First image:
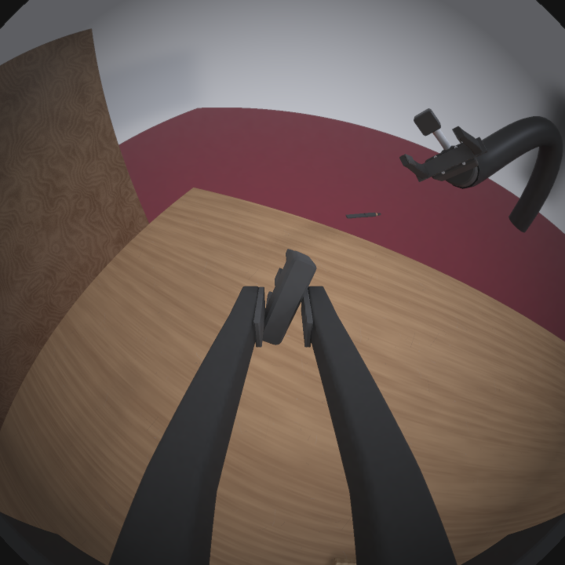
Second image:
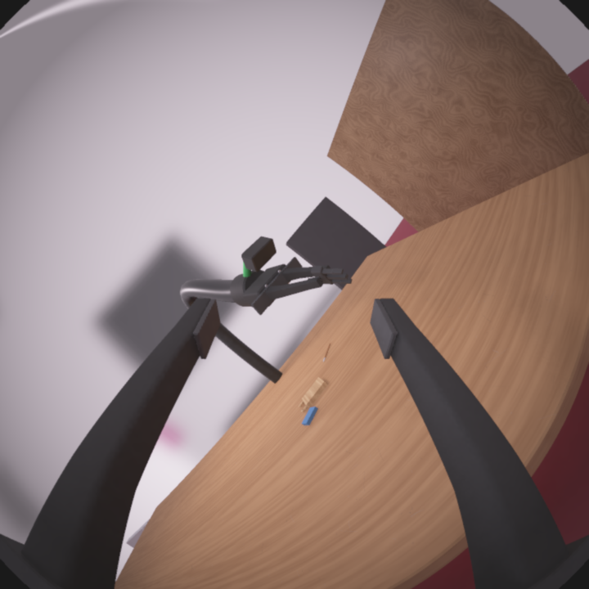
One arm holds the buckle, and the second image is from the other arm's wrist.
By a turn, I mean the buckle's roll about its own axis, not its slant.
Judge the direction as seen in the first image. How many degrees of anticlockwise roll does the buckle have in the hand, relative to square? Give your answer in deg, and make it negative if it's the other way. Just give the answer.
-23

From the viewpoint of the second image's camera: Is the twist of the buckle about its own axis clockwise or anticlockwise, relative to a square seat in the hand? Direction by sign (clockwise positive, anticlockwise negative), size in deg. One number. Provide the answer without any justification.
-23

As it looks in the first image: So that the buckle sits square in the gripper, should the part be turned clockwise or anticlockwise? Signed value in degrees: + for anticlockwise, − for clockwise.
23
